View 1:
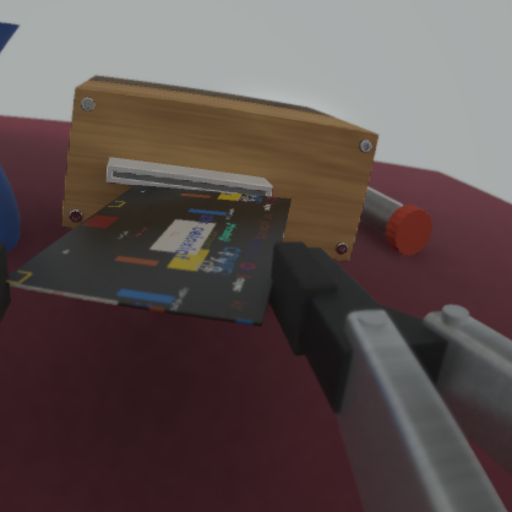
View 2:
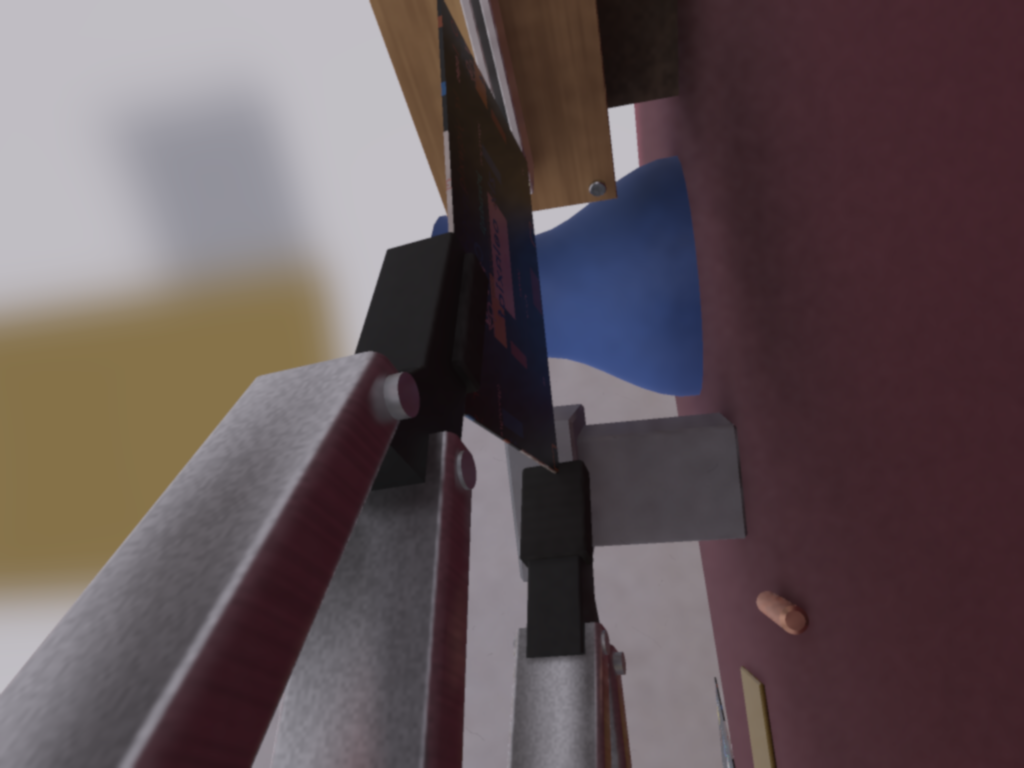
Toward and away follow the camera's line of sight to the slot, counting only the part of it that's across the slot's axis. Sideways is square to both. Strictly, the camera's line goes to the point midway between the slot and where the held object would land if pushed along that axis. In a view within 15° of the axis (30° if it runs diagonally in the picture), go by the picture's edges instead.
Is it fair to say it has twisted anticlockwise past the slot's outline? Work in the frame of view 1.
Yes
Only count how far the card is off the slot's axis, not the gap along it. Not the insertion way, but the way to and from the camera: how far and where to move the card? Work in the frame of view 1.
3.0 mm closer to the camera
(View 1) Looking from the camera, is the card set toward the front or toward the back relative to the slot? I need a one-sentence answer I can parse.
It is set toward the back.
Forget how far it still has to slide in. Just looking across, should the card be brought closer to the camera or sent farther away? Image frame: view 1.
closer
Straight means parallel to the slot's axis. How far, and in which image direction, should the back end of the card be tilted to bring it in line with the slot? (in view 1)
17° to the right
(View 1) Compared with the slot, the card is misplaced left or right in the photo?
Right
